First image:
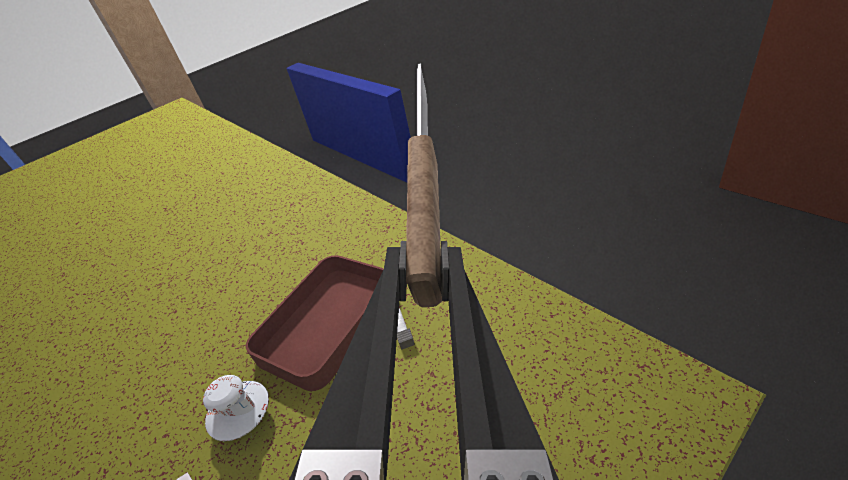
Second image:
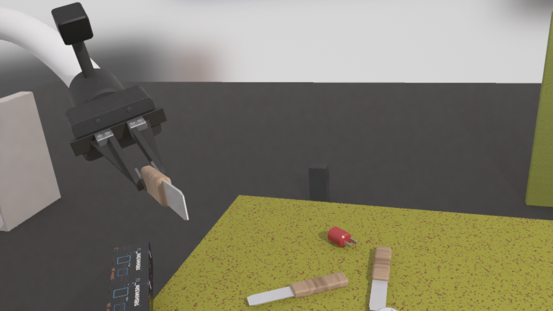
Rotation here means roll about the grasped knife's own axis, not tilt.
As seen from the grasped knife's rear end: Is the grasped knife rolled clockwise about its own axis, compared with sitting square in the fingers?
no
